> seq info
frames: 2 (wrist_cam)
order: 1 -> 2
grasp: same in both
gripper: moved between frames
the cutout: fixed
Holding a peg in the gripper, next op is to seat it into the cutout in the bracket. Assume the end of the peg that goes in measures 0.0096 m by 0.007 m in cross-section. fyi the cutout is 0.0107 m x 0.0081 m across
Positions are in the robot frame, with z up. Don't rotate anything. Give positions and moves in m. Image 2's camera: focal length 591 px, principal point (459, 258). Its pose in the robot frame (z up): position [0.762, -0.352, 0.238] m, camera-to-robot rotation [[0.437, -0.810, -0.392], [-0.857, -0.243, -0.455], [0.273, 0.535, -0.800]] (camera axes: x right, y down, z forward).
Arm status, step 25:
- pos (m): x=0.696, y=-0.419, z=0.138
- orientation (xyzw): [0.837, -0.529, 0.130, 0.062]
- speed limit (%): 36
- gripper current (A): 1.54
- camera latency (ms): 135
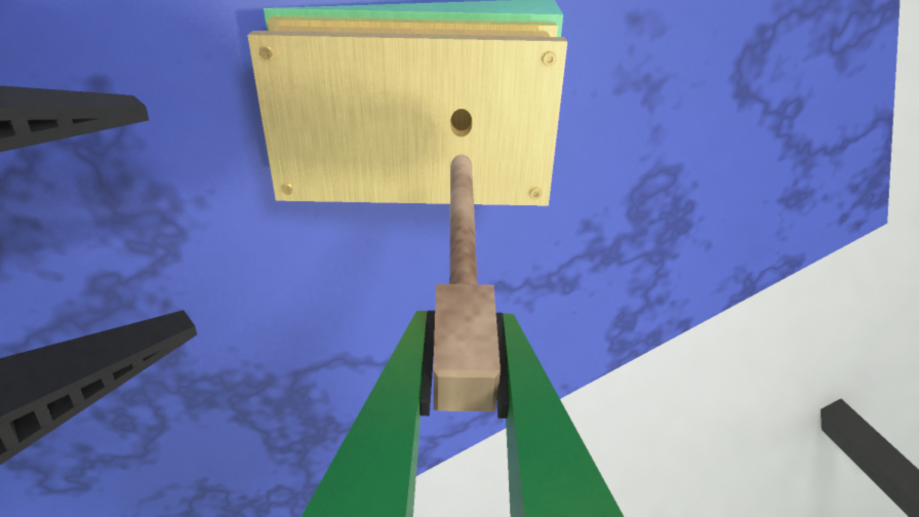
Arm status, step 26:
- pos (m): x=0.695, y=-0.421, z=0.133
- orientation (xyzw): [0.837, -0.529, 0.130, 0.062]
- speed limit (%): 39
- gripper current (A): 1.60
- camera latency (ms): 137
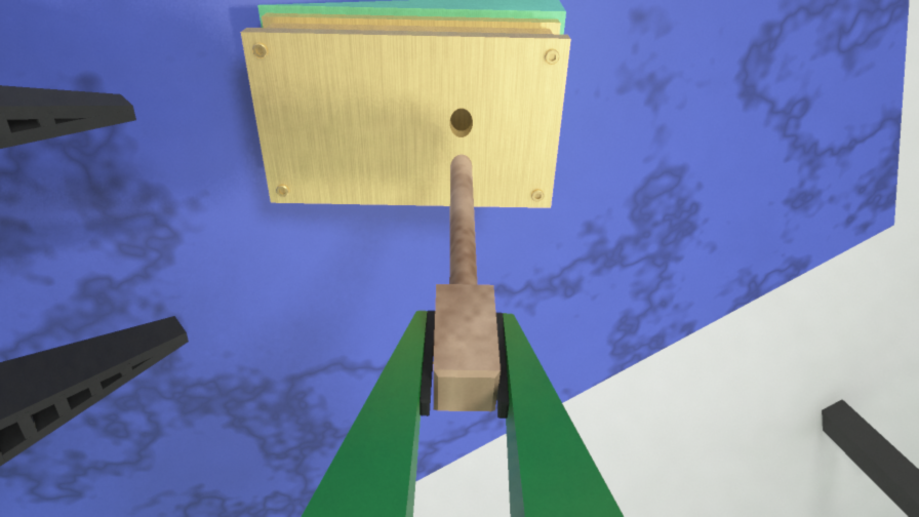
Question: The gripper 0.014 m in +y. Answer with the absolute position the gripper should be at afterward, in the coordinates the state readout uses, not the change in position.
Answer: x=0.695, y=-0.407, z=0.133
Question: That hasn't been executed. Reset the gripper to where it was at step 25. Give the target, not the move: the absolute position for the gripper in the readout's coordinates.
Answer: x=0.696, y=-0.419, z=0.138
